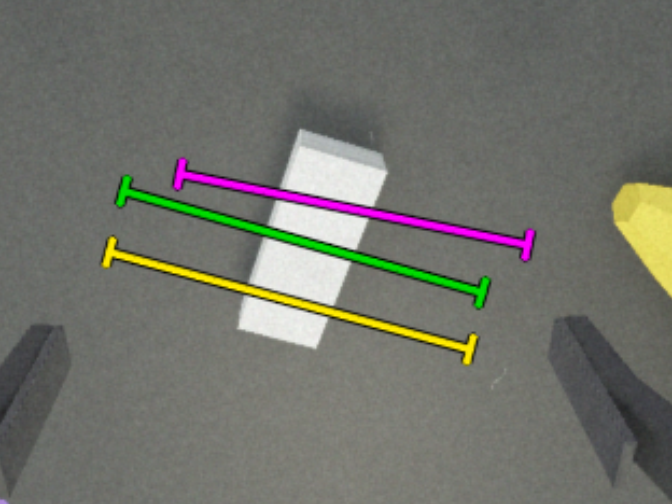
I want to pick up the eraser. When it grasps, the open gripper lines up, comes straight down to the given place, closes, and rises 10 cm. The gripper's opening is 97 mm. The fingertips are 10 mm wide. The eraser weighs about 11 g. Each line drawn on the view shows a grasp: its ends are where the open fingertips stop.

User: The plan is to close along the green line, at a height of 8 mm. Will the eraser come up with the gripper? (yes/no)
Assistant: yes
